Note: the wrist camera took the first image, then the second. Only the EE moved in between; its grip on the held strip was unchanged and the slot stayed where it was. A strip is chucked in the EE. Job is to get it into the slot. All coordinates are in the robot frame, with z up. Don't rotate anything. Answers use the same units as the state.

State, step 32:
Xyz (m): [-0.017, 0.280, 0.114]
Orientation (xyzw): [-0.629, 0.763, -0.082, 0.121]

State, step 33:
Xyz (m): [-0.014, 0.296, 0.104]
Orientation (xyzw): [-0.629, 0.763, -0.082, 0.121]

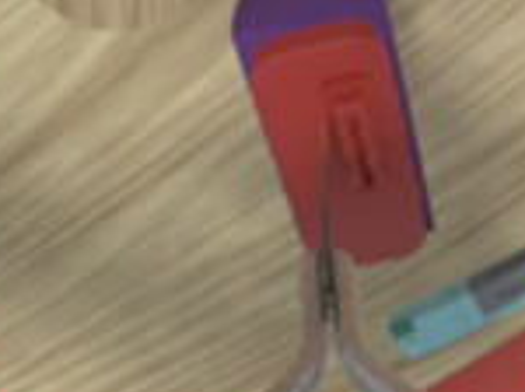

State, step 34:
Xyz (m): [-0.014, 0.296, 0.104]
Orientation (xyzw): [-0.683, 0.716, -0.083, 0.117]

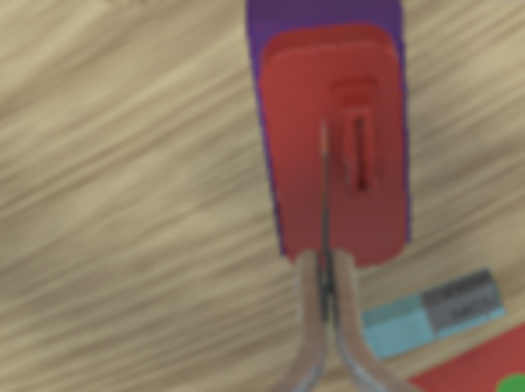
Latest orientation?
[-0.683, 0.716, -0.083, 0.117]
